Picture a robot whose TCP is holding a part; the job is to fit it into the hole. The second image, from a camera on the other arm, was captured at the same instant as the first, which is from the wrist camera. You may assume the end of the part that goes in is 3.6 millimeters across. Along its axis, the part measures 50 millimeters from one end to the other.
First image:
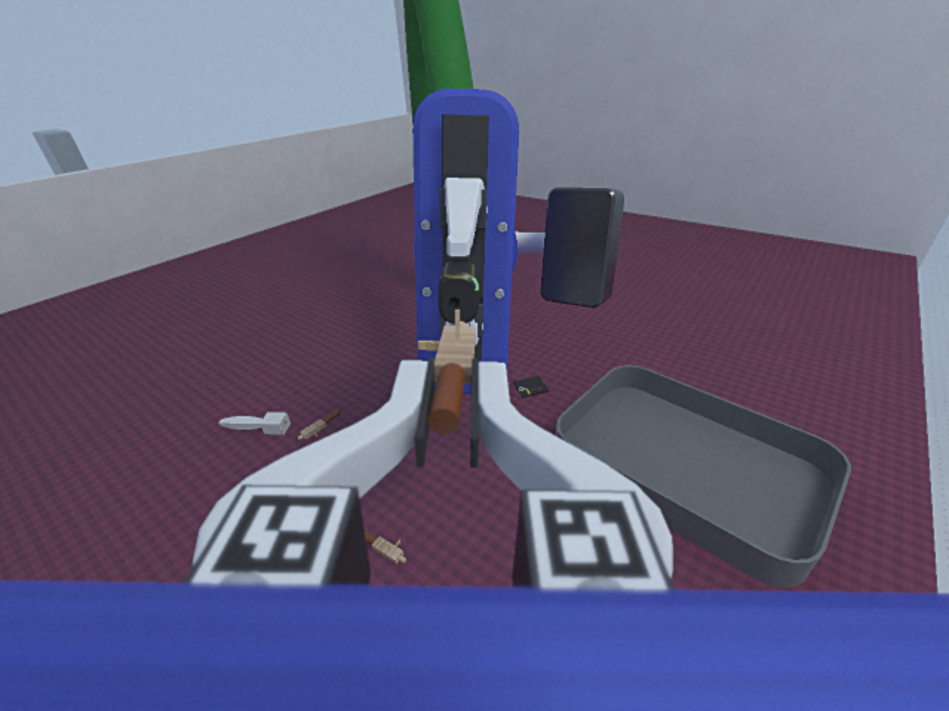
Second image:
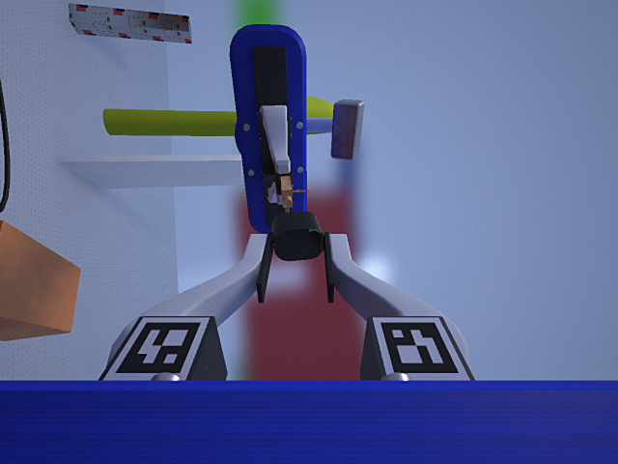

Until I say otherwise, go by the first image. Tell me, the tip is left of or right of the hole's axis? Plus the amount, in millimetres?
Right, 3 mm
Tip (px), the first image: (461, 326)
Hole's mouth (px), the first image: (454, 302)
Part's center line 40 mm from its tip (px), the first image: (448, 396)
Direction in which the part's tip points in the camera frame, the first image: [0.05, -0.45, 0.89]
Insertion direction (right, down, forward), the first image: [0.01, -0.49, 0.87]
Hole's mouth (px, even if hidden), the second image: (293, 227)
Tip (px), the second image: (288, 202)
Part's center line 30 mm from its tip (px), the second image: (285, 182)
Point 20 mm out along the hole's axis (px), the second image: (288, 207)
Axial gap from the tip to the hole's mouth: 19 mm
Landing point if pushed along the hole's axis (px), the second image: (292, 221)
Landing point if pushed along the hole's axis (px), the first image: (463, 303)
